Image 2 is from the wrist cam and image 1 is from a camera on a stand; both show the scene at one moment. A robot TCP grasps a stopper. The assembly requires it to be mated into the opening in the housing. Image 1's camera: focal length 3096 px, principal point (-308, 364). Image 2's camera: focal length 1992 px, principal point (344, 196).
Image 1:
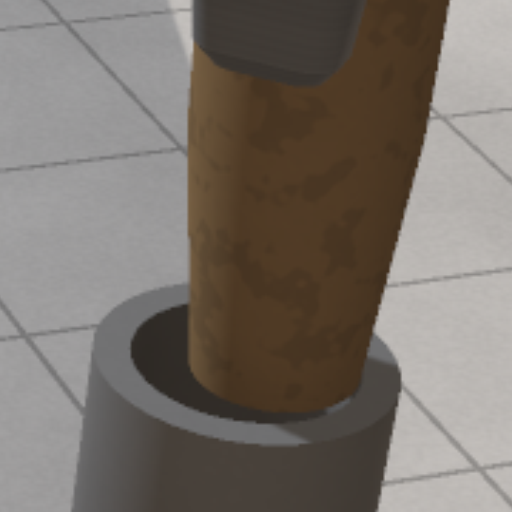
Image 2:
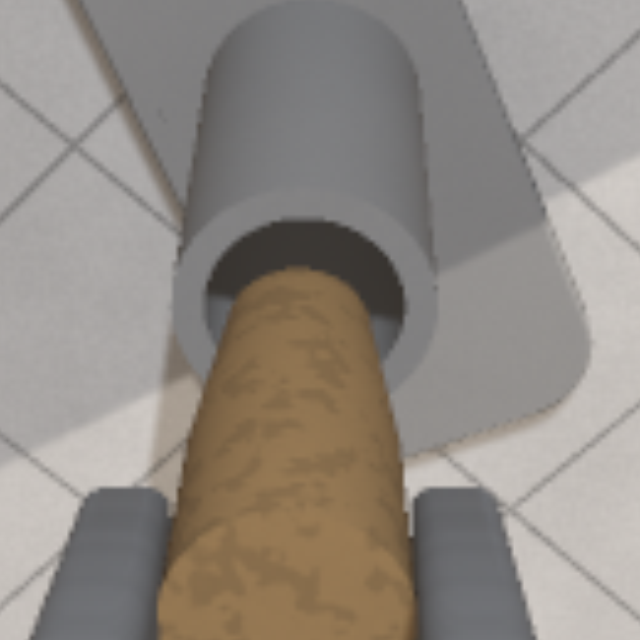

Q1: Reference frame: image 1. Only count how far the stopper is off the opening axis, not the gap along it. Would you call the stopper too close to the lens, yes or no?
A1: Yes

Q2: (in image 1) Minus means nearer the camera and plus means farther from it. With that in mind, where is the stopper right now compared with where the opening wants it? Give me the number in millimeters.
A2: -1 mm

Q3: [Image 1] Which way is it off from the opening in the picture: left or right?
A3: Right

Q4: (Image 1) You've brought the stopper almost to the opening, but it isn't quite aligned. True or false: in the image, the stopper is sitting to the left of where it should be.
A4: False

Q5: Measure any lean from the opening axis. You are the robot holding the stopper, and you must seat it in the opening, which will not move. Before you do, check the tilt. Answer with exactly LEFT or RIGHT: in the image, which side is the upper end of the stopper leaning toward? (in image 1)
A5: LEFT

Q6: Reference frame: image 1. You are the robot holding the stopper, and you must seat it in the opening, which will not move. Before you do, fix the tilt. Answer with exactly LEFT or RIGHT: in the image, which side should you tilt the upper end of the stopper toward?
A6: RIGHT
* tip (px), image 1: (274, 367)
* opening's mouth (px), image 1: (246, 360)
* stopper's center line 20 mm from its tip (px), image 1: (308, 106)
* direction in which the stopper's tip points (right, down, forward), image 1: [-0.01, 0.86, 0.52]
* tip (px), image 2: (298, 333)
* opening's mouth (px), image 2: (304, 308)
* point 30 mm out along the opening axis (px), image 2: (296, 532)
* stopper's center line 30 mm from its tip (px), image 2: (289, 550)
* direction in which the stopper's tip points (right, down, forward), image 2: [0.00, -0.41, 0.91]
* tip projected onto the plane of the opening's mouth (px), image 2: (298, 331)
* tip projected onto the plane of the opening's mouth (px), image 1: (273, 372)
